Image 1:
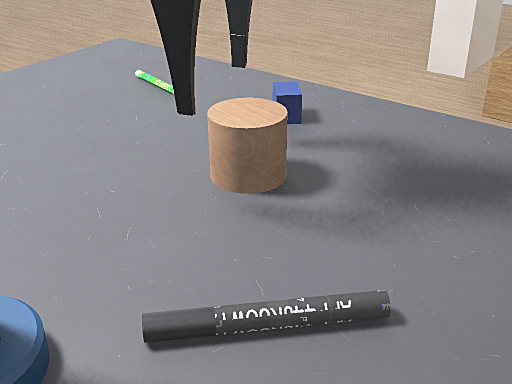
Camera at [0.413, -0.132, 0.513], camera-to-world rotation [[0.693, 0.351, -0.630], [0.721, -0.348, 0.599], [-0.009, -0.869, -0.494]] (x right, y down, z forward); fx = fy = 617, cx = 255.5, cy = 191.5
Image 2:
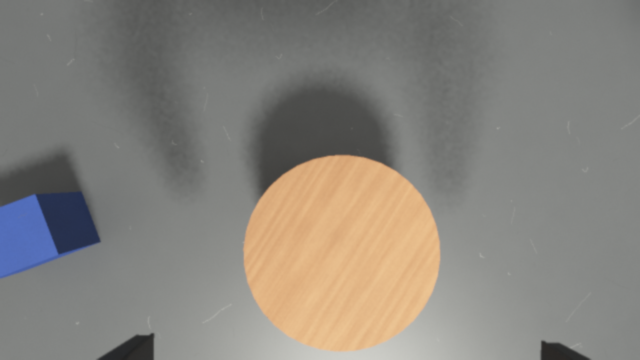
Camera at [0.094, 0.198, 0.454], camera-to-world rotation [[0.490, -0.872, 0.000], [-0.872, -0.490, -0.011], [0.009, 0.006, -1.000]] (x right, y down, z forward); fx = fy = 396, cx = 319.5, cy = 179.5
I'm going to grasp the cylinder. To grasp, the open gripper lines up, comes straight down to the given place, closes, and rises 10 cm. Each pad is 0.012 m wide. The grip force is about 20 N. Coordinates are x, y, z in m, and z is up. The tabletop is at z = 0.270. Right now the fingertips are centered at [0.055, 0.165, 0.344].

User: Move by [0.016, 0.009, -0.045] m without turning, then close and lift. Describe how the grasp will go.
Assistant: It's held firmly, and lifts cleanly.

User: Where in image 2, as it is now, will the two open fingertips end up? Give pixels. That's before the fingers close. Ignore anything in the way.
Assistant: [201, 258] and [475, 263]

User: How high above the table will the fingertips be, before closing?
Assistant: 0.029 m

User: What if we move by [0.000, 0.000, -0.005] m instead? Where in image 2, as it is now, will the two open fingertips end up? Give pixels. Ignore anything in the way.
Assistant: [161, 347] and [530, 354]

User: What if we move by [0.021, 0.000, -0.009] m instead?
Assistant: [200, 281] and [557, 288]

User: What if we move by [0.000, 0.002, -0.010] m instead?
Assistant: [161, 335] and [514, 342]

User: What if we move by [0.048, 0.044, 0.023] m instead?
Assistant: [39, 113] and [531, 125]
